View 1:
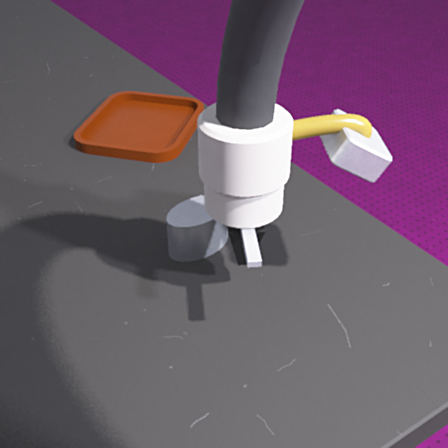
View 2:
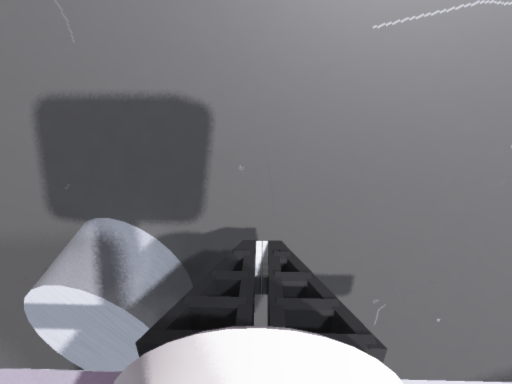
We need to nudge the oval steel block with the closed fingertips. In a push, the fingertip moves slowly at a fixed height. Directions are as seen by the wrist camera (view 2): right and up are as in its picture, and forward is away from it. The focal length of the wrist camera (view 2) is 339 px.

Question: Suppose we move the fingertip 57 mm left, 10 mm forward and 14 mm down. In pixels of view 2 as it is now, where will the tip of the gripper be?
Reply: (106, 283)

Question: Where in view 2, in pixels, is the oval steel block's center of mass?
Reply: (123, 301)

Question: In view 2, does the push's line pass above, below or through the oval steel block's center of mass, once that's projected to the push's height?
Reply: Above it

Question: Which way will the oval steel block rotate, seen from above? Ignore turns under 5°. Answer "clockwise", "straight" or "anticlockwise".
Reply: anticlockwise

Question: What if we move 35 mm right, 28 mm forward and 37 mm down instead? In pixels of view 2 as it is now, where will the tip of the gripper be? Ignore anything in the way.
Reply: (342, 325)
